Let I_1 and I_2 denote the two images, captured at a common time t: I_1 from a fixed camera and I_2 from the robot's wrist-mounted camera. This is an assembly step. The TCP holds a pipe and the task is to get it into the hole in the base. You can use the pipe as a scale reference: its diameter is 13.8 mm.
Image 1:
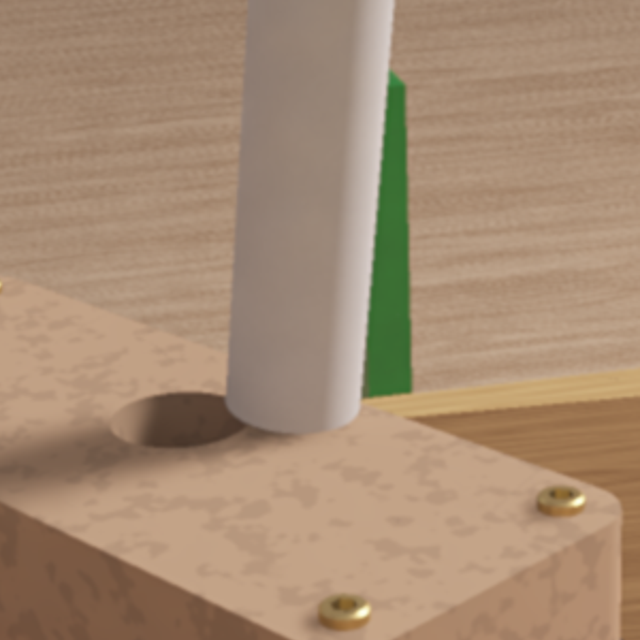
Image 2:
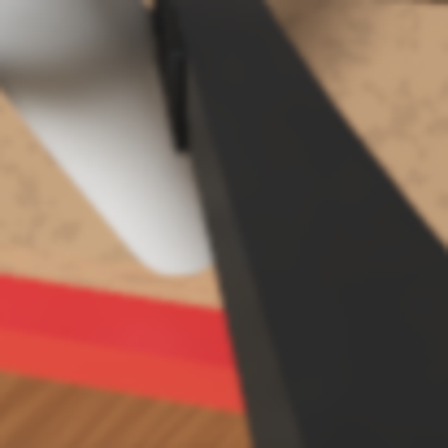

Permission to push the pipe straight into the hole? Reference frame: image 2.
Not yet. Swing the pipe's top 7 degrees right, pivoting on its leading end. Move the pipe 8.8 mm right and 7.6 mm up in the image. Then slide it straight in.
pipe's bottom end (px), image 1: (292, 402)
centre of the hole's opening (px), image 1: (180, 419)
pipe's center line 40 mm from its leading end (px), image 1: (318, 28)
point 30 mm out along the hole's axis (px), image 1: (162, 137)
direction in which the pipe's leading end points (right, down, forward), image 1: [-0.06, 0.91, 0.42]
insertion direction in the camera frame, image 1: [0.04, 0.93, 0.36]
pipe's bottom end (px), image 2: (178, 219)
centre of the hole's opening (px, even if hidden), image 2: (244, 160)
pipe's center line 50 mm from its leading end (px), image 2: (107, 104)
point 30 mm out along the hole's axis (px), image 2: (255, 86)
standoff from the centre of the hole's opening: 0.9 mm
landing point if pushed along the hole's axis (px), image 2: (178, 221)
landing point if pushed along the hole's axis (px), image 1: (292, 410)
